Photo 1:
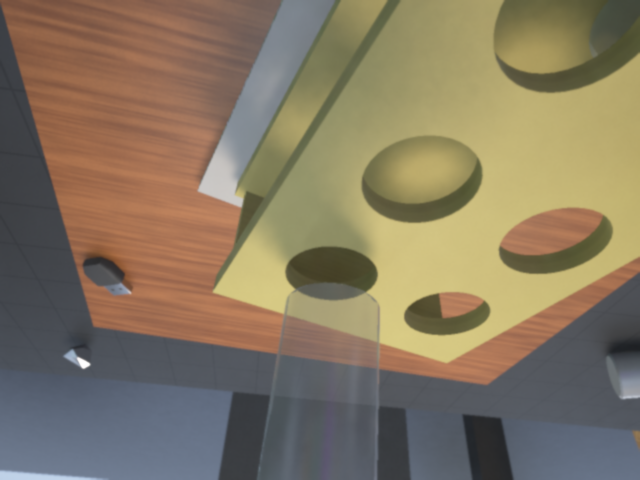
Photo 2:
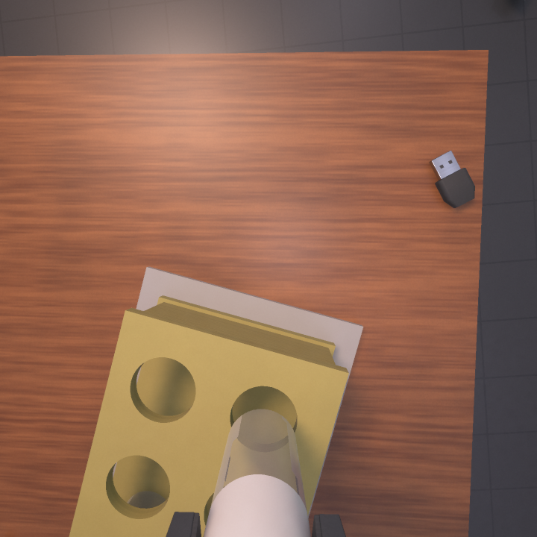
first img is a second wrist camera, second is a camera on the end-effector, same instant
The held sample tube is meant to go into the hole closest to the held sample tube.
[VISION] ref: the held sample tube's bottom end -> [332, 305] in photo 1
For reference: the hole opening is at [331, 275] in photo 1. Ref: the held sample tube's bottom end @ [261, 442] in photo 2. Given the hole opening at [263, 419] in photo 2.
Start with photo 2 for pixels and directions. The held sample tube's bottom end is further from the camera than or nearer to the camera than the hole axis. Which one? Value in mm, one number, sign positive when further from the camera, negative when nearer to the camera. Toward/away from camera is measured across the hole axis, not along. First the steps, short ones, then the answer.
Photo 2: tip at [261, 442], hole at [263, 419]
Photo 1: tip at [332, 305], hole at [331, 275]
Let g be the gap along the axis, d the offset away from photo 2's camera, and s the offset to the right in photo 2
s ≈ 0.5 mm
In photo 2 it looks 9.0 mm out along the axis: 0.4 g + 0.91 d = 9.0
In photo 1 it looks 9.0 mm out along the axis: 0.82 g - 0.54 d - 0.2 s = 9.0
Solving: g = 13.7 mm, d = 3.9 mm
=> 3.9

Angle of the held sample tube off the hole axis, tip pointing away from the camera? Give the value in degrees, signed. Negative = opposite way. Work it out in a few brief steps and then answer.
If it were straight, the held sample tube would be seen about 27° from end-on
It's seen about 23° from end-on
Its tail end leans 27 - 23 = 4° nearer to the camera, so its tip points further from the camera
=> 4

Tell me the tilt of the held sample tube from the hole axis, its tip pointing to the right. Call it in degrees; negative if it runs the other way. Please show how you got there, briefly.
Tip at [261, 442]
50 mm back along its center line: [258, 516]
If it were straight, that would be at [251, 525]
The difference has a component of 5.9 px to the right
At about 3.44 px/mm, that's 5.9 / 3.44 = 1.7 mm
Its tail end leans asin(1.7 / 50) = 2° that way, so its tip points to the left
=> -2
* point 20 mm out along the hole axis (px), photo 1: [329, 329]
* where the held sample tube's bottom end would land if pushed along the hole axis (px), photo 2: [263, 427]
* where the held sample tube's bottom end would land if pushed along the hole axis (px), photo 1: [333, 268]
